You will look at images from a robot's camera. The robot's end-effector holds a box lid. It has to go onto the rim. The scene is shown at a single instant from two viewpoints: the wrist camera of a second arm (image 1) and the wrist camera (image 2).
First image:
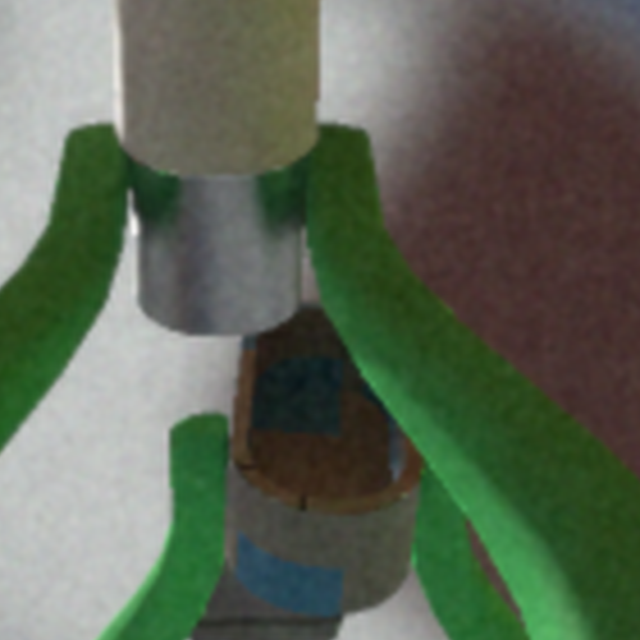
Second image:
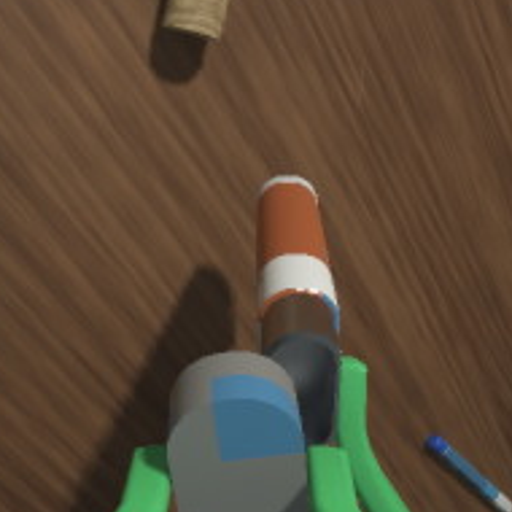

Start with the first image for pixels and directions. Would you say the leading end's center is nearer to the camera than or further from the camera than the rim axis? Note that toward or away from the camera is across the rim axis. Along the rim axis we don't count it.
further

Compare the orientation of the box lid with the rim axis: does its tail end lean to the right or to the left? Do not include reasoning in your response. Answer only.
left

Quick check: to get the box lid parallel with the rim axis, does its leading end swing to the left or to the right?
left

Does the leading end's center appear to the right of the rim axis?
yes

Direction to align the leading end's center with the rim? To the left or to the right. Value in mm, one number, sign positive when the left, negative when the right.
13

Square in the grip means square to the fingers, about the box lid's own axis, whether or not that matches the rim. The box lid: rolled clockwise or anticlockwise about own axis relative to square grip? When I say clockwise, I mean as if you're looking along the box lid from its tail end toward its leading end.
anticlockwise

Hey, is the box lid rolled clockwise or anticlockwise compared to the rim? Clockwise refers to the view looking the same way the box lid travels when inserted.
anticlockwise

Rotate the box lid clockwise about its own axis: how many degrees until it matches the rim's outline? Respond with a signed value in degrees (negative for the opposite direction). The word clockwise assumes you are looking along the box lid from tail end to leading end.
6

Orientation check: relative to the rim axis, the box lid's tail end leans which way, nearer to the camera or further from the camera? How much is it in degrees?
0°

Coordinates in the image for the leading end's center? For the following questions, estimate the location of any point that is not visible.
[326, 394]

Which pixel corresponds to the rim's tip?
[217, 241]

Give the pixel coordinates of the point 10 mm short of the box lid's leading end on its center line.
[320, 458]

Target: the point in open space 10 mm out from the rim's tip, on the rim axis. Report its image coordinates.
[218, 316]

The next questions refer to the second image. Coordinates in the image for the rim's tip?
[301, 397]

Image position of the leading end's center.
[238, 441]

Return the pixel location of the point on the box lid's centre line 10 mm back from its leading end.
[240, 475]

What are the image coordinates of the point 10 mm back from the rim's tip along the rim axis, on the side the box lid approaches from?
[303, 423]

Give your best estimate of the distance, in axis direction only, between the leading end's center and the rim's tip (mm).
29

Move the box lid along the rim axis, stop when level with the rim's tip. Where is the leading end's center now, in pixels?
[240, 362]

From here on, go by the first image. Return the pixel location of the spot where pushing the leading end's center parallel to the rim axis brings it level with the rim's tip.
[332, 195]
